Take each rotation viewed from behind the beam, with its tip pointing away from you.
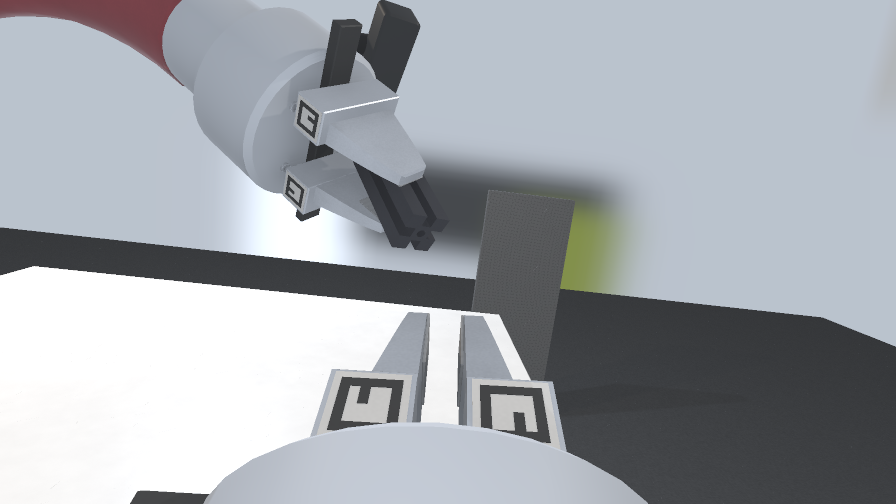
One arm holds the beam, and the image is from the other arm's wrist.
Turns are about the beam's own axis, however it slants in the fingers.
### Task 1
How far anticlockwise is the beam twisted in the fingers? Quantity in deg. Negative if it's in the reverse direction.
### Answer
13
